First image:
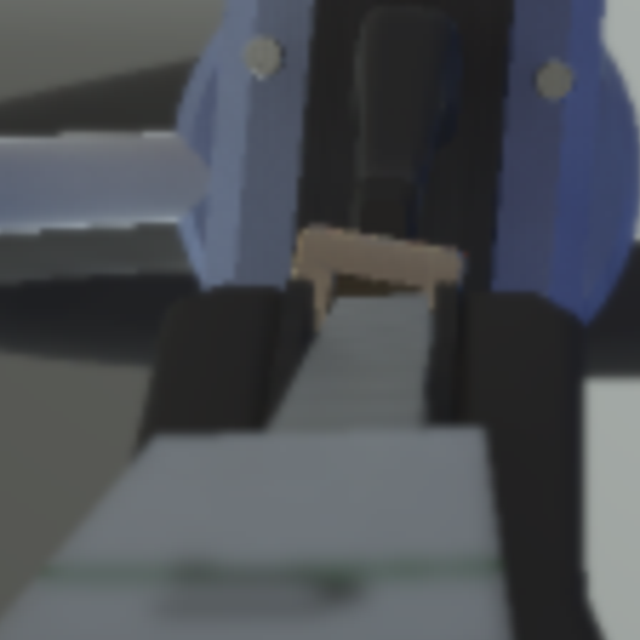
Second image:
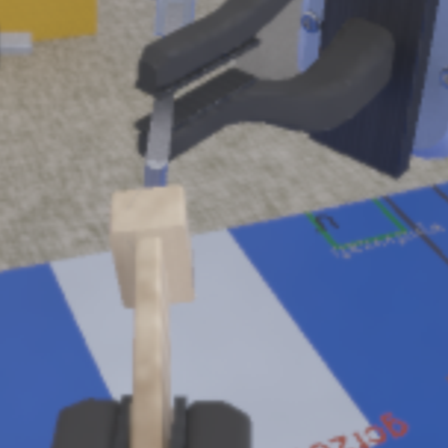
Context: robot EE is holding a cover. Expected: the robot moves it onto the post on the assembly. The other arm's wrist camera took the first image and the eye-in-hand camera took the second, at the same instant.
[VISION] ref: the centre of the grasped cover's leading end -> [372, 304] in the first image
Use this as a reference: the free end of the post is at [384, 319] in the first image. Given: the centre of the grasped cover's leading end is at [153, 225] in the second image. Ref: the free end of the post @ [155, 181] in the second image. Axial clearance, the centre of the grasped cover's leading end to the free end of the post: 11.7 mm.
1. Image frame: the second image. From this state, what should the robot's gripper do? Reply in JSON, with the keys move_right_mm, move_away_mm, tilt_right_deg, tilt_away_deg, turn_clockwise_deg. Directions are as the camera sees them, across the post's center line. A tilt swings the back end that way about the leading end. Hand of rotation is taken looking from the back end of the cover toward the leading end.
{"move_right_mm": -0.4, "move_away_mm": 1.1, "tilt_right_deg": -3, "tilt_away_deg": 0, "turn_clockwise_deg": 12}
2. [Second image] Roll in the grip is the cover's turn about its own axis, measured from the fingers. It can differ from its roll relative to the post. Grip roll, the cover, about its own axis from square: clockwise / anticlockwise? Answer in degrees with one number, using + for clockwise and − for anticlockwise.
-4.9
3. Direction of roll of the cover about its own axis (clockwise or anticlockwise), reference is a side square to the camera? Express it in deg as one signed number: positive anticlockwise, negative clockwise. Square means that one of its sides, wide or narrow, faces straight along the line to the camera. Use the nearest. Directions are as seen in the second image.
8.4
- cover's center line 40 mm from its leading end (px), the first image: [391, 279]
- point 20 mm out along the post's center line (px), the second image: [144, 273]
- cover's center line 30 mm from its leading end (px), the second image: [152, 399]
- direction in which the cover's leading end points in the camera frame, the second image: [-0.07, -0.43, 0.90]
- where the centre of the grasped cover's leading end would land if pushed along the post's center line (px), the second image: [158, 174]
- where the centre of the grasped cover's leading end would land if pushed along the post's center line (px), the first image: [365, 326]
